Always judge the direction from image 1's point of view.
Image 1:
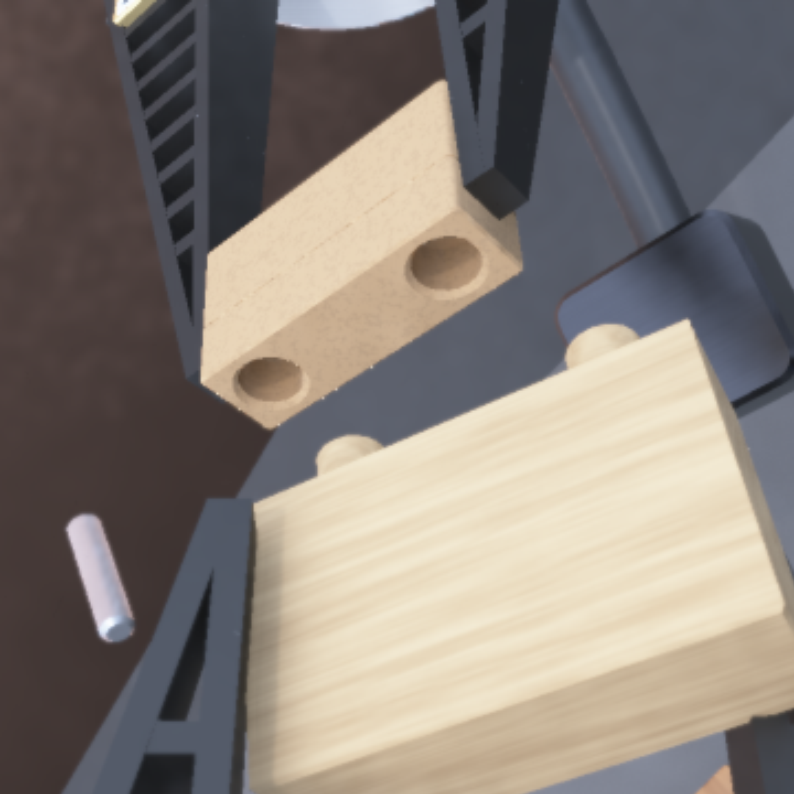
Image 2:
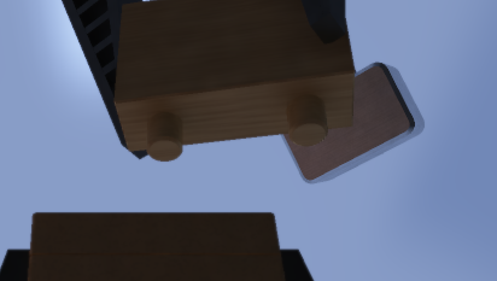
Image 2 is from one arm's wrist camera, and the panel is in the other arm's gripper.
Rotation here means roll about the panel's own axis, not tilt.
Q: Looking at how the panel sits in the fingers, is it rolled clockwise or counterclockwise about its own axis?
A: Counterclockwise
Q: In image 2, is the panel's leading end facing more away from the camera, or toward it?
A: Toward
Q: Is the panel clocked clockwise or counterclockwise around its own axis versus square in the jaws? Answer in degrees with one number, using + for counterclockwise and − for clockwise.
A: +28
